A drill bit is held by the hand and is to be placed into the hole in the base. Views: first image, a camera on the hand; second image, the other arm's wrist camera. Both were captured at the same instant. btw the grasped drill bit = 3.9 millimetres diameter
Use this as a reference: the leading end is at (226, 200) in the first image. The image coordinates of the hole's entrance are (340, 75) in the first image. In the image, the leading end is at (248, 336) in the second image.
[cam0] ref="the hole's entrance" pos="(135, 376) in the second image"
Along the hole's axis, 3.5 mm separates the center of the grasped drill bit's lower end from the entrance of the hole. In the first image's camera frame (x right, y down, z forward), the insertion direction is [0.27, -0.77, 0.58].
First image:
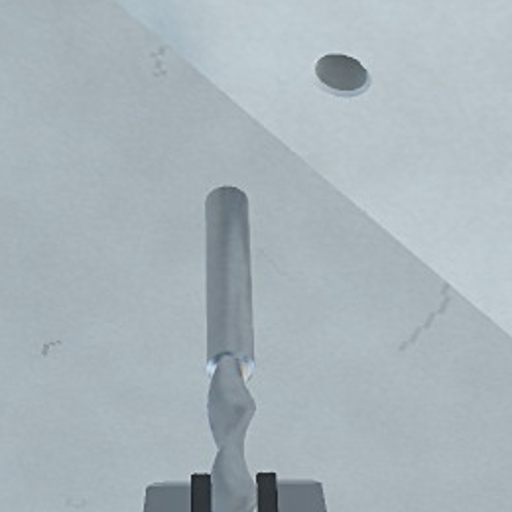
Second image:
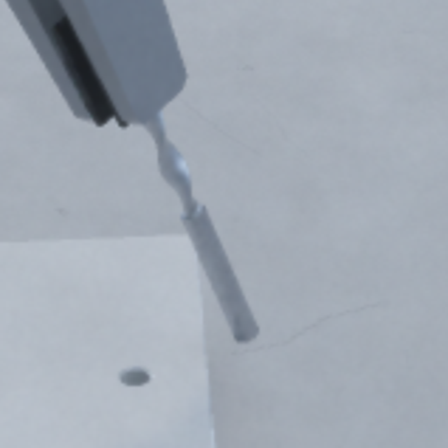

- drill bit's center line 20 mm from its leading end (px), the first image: (230, 347)
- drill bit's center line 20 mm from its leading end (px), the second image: (199, 227)
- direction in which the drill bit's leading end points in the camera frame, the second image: [0.36, 0.73, 0.58]
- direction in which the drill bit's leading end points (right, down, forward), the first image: [0.02, -0.63, 0.78]
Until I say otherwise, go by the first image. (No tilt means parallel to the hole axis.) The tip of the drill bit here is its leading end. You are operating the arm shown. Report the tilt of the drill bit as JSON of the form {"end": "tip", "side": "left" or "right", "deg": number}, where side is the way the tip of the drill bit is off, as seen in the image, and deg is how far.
{"end": "tip", "side": "left", "deg": 12}
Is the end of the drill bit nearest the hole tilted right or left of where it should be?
left
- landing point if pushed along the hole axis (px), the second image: (248, 355)
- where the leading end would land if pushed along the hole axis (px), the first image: (236, 172)
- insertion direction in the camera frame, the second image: [0.02, 0.79, 0.62]
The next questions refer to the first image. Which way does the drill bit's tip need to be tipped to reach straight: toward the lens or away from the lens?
Toward the lens, by 16°.
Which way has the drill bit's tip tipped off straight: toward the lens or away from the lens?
Away from the lens, by 16°.
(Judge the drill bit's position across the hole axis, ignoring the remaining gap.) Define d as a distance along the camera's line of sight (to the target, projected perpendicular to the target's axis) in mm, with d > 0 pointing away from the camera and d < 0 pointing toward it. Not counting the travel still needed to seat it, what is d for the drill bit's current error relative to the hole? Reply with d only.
16.6
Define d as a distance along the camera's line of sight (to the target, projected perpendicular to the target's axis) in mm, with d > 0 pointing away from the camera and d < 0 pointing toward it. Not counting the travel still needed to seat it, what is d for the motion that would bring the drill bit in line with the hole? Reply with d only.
-16.6
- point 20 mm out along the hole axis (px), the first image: (287, 258)
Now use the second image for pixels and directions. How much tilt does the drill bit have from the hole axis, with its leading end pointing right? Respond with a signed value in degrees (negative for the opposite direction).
20
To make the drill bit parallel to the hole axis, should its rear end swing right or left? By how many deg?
20 degrees right
